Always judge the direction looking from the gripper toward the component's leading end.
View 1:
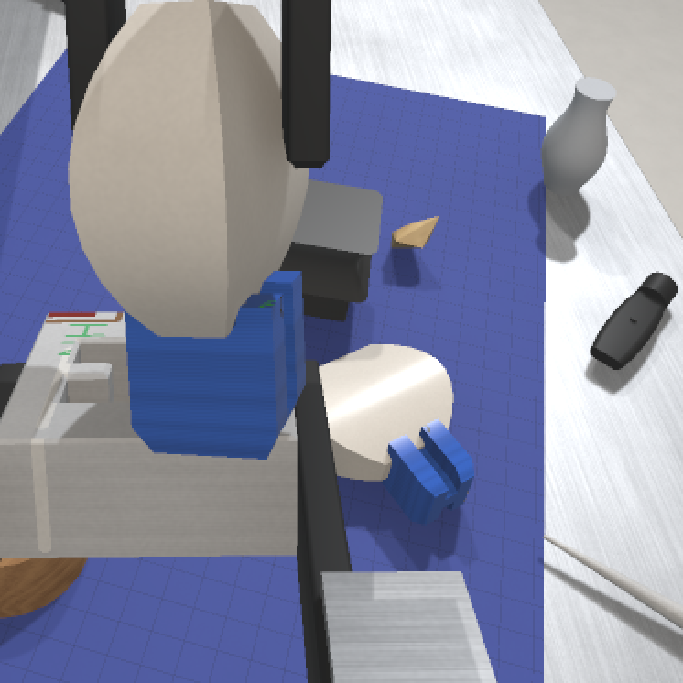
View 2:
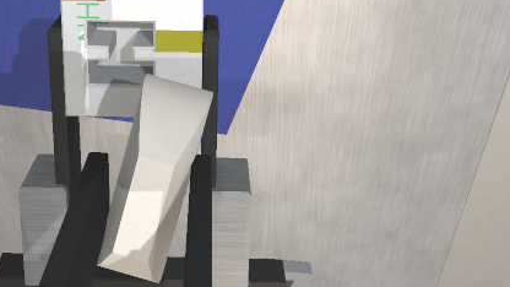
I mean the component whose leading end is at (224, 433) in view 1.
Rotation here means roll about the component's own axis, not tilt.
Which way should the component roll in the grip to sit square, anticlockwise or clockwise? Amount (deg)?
14° anticlockwise
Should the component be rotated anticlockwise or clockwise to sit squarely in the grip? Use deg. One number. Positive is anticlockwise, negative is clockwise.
14
